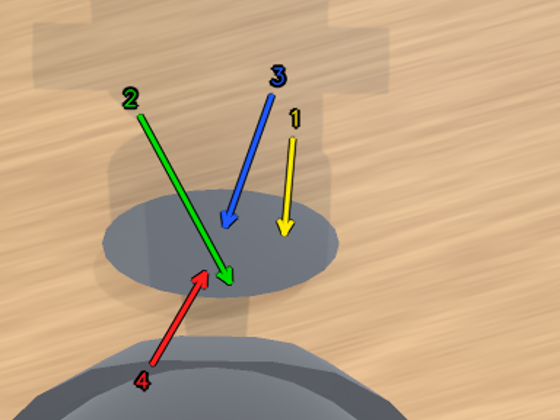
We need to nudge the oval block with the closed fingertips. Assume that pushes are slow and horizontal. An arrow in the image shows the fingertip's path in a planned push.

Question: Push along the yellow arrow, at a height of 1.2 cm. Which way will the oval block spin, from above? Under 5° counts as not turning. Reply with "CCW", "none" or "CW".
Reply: CW
